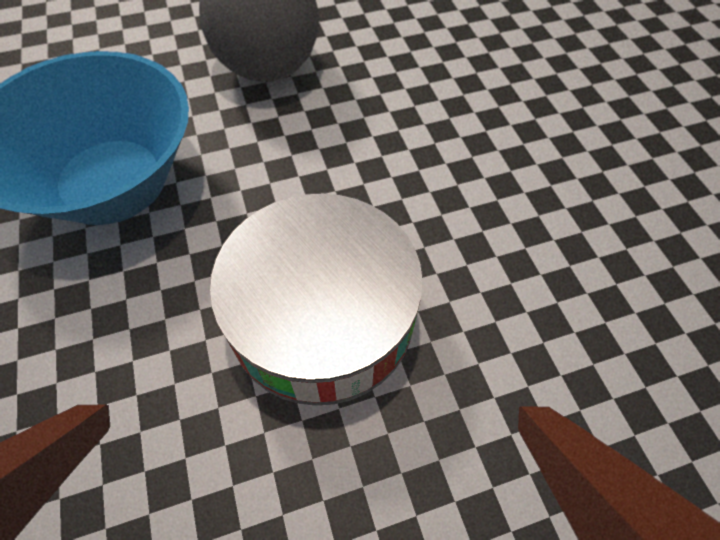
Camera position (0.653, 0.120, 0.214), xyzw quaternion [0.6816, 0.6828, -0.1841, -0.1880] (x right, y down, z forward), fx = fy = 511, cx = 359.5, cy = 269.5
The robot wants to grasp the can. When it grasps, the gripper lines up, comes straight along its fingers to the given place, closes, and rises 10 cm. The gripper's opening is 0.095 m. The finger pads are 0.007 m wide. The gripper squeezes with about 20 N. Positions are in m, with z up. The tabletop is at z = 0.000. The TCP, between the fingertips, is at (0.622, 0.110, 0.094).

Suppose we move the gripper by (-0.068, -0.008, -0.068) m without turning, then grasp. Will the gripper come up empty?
No

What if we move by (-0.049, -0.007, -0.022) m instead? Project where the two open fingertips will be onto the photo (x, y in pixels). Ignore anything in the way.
(154, 279) and (452, 281)

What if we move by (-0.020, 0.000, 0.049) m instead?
(17, 218) and (579, 222)
